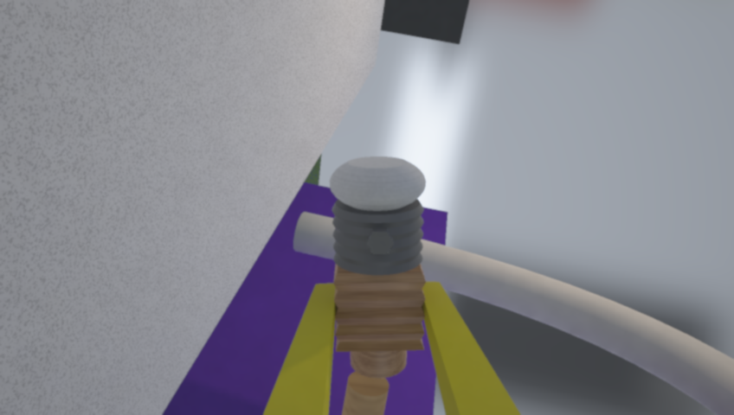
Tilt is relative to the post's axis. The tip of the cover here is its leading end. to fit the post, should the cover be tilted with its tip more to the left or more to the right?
left

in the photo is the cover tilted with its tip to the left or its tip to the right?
right

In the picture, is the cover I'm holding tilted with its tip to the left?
No

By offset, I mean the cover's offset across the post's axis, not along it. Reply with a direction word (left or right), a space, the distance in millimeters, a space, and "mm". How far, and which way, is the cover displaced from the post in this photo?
right 1.7 mm

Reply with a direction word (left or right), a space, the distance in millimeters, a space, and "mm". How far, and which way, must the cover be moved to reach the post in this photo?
left 1.7 mm
